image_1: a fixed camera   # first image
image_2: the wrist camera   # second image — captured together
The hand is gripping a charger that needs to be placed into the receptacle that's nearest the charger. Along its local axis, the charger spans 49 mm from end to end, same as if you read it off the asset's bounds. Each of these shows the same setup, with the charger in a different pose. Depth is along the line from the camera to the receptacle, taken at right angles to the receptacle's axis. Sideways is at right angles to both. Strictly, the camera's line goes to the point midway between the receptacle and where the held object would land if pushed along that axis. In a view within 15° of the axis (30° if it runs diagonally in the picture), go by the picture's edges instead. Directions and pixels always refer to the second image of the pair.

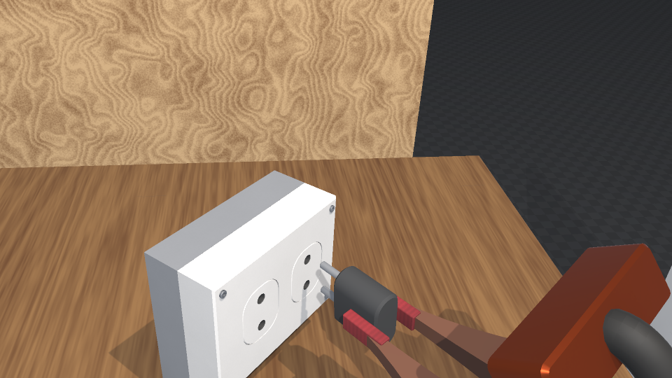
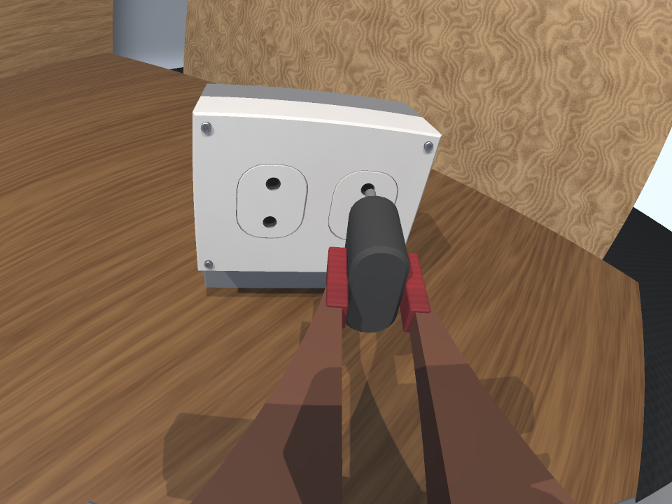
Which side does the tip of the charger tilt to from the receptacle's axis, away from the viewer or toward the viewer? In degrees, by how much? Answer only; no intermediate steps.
6.2° away
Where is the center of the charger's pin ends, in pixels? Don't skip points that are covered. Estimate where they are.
(367, 213)
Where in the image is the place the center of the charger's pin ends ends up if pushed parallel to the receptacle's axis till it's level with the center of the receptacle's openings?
(360, 197)
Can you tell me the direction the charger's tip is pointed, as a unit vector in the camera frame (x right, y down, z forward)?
[0.02, -0.61, 0.79]

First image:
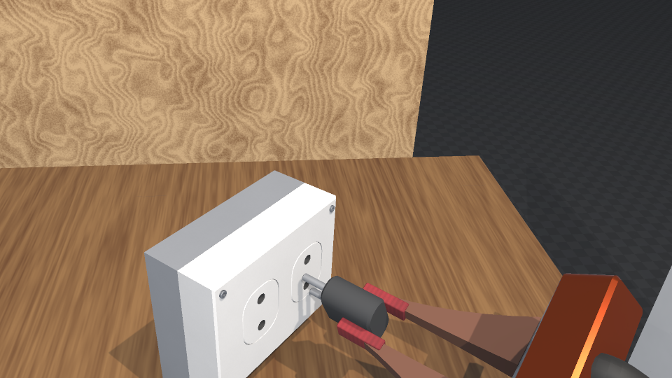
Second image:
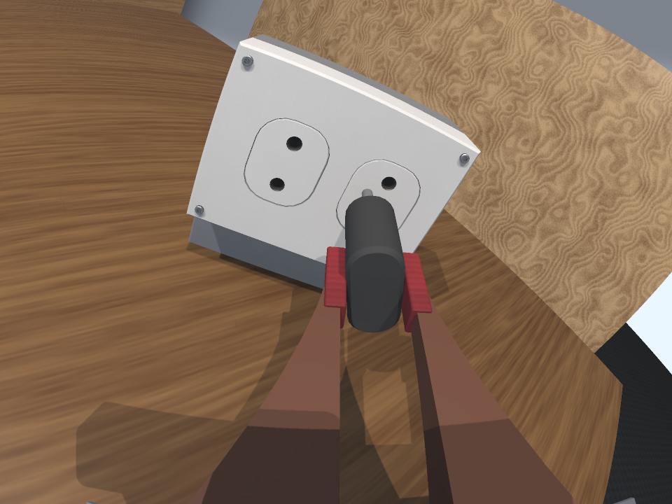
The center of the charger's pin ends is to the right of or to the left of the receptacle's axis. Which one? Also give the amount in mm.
5 mm left
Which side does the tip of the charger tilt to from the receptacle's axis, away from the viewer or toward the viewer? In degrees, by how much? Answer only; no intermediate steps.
1.6° toward
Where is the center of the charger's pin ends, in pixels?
(367, 213)
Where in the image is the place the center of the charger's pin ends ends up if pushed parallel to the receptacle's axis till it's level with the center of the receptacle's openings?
(366, 210)
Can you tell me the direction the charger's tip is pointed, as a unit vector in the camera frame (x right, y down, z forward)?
[0.02, -0.61, 0.79]

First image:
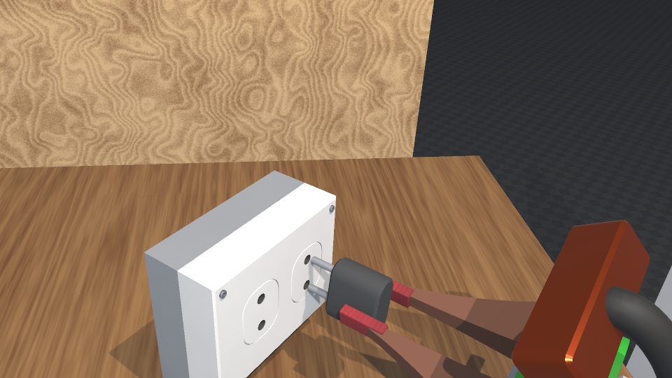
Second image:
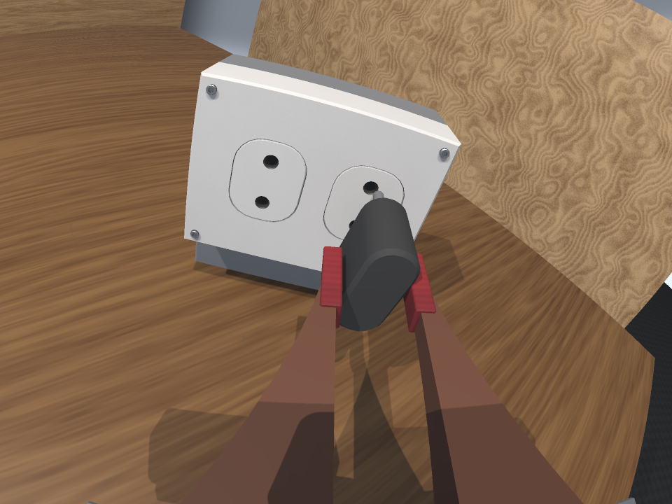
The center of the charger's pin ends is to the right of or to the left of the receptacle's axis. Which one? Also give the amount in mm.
1 mm right
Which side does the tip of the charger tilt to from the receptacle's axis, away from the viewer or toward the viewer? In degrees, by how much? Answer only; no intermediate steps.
0.0°
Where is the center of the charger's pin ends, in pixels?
(367, 213)
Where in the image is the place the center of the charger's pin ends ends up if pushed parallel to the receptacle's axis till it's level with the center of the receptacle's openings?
(367, 211)
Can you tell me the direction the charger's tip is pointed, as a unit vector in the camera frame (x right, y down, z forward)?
[0.02, -0.61, 0.79]
